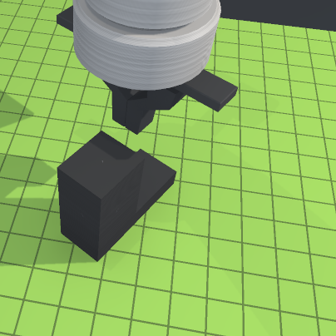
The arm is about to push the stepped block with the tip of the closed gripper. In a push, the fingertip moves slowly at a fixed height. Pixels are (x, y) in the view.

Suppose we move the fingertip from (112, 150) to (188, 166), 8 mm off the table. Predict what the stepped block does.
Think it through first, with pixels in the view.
In the view, it goes mostly right.
The center of mass is at (107, 195). Projected to the push's height, it's at (106, 213).
The push's line passes above the center of mass.
Pushing right, above the center of mass, turns it clockwise.
Answer: It slides, and turns clockwise by about 30° (seen from above).
